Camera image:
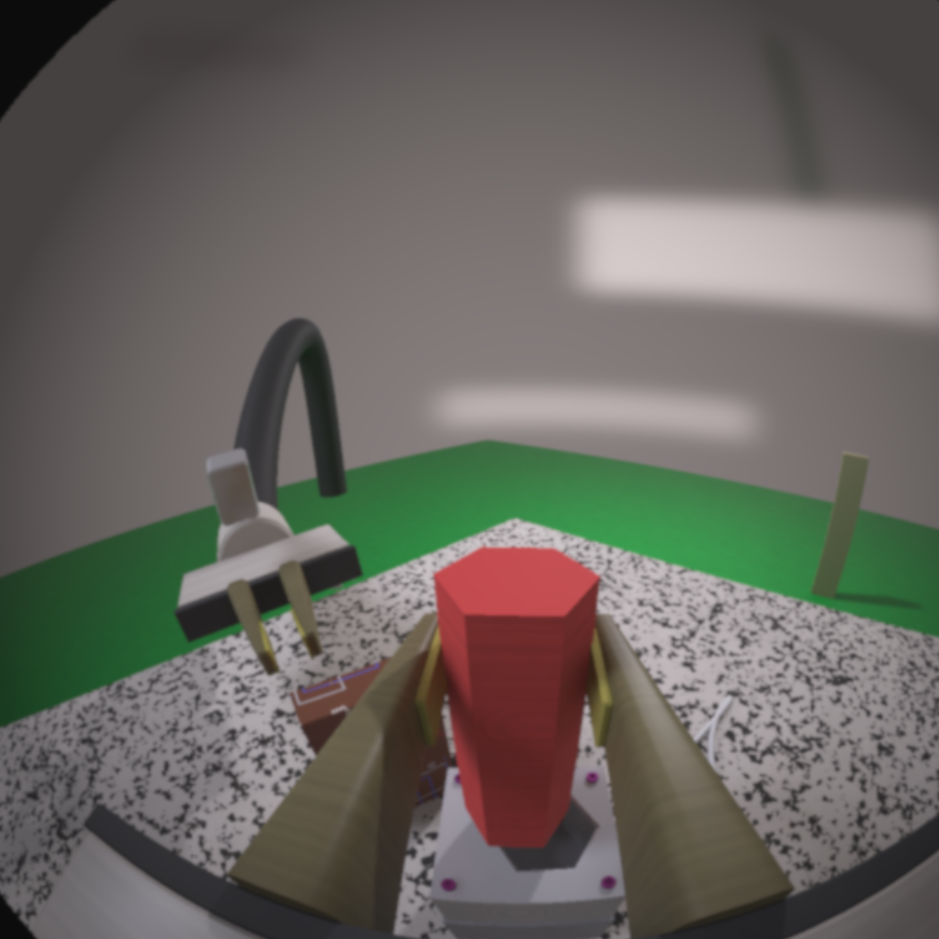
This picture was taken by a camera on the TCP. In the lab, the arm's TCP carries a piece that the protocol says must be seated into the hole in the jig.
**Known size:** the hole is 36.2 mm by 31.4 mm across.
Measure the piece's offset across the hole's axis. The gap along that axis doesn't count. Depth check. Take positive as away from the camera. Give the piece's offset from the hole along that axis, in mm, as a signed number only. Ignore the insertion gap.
+4.4
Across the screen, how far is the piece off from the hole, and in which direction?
9.6 mm to the left
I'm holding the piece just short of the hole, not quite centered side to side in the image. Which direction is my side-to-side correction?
Rightward.
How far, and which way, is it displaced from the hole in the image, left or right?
9.6 mm left
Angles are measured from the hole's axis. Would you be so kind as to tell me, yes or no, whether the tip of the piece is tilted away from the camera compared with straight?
No
